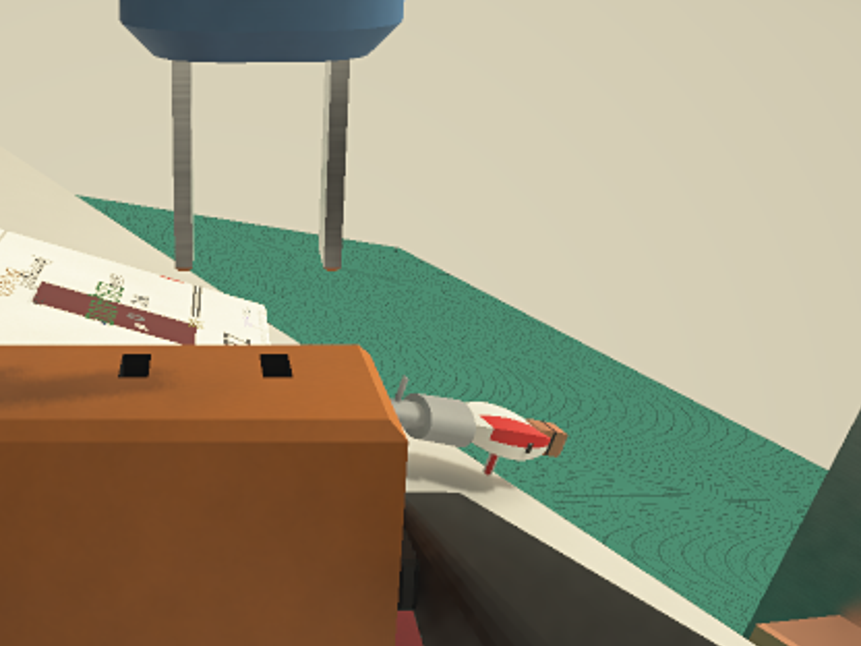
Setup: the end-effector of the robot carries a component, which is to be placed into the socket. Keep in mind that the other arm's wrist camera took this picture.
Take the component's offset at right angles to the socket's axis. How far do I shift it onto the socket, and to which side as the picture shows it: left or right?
4.5 mm to the left
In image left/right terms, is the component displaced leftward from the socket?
No
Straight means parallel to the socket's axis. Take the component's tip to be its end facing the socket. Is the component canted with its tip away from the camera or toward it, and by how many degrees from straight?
Tip away from the camera, 4°
